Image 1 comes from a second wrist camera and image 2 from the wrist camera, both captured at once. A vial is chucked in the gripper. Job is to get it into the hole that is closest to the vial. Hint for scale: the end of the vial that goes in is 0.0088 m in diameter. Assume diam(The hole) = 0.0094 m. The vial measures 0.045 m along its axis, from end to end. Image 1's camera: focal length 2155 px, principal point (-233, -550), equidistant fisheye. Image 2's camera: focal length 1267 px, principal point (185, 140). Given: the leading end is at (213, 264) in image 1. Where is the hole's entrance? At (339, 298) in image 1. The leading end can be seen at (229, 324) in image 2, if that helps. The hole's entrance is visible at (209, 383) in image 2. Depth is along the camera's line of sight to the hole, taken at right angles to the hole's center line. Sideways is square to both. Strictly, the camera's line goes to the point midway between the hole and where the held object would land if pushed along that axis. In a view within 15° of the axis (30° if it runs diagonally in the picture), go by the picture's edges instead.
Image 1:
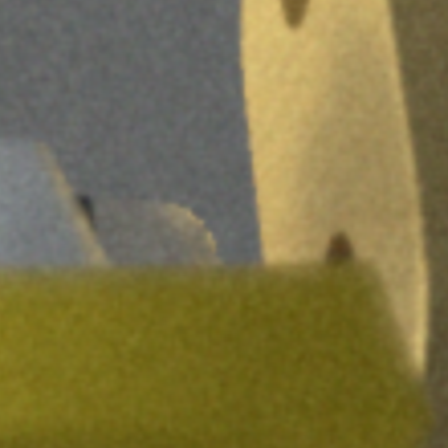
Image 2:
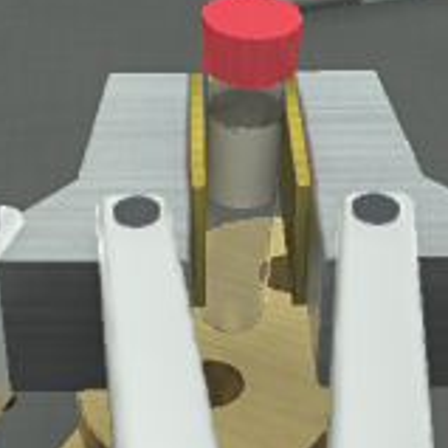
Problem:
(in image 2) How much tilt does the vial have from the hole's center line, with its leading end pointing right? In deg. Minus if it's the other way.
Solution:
-3

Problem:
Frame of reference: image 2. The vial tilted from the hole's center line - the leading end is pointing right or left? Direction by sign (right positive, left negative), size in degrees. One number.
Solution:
-3

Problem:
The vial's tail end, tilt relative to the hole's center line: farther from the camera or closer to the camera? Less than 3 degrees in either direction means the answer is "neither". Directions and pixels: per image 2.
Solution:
neither

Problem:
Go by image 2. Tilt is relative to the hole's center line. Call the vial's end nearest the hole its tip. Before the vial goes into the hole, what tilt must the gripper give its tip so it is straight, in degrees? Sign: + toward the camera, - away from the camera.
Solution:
+2°
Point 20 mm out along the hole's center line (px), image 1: (52, 304)
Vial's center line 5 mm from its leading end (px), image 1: (141, 264)
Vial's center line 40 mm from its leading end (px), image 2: (249, 54)
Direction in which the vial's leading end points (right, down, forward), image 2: [-0.04, 0.83, 0.55]
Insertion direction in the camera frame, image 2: [0.01, 0.86, 0.52]
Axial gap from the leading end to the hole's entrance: 9.2 mm
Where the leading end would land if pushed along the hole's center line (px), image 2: (229, 378)
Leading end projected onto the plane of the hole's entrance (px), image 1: (343, 260)

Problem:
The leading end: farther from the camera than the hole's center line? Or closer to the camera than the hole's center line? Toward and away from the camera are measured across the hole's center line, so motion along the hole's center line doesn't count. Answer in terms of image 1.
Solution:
Closer

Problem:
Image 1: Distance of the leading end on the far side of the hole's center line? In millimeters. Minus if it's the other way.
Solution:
-1.1
